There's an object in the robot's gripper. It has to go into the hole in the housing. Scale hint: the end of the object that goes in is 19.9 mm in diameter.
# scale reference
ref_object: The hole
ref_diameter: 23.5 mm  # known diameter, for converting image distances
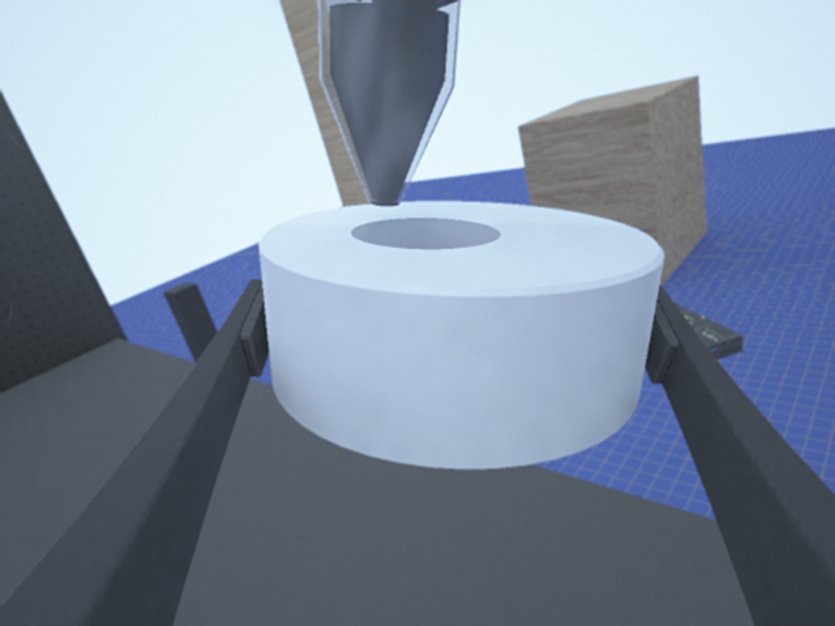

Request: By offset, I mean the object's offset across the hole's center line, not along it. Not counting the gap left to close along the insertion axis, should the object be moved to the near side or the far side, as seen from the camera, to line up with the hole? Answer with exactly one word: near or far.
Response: near
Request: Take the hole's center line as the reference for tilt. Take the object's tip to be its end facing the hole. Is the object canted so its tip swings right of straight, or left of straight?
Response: Left
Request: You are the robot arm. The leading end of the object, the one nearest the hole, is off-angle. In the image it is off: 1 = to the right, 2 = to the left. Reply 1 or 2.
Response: 2
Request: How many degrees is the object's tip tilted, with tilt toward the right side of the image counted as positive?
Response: -2°
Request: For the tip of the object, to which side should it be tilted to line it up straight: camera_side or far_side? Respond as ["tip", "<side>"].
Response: ["tip", "camera_side"]
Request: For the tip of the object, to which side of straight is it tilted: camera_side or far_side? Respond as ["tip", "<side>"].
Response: ["tip", "far_side"]
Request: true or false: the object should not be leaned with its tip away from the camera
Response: true
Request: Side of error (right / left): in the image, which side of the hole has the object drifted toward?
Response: Left
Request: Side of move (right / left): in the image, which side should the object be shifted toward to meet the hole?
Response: Right
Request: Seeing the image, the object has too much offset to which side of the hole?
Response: The left
